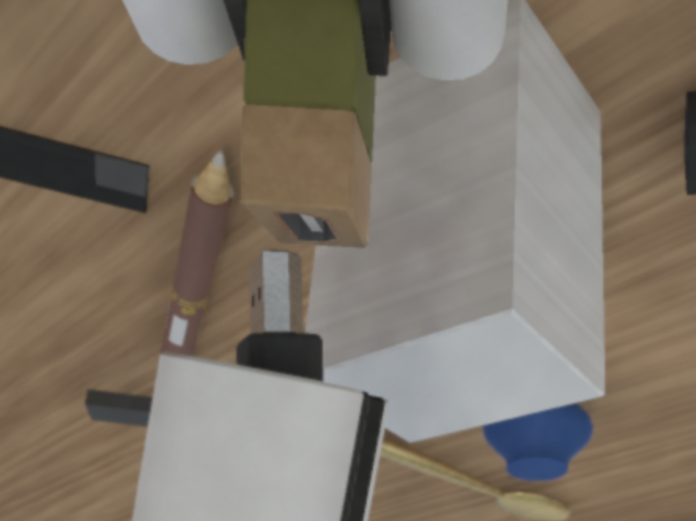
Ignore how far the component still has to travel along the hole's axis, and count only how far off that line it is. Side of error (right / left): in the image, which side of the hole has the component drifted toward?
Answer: Left
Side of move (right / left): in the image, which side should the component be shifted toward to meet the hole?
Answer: Right
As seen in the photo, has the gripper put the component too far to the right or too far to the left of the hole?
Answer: It has put it too far to the left.
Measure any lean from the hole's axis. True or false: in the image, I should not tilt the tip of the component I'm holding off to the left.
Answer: True
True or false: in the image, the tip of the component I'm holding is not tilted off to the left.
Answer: False
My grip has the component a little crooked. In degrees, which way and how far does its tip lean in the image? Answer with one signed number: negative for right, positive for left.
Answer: 4°
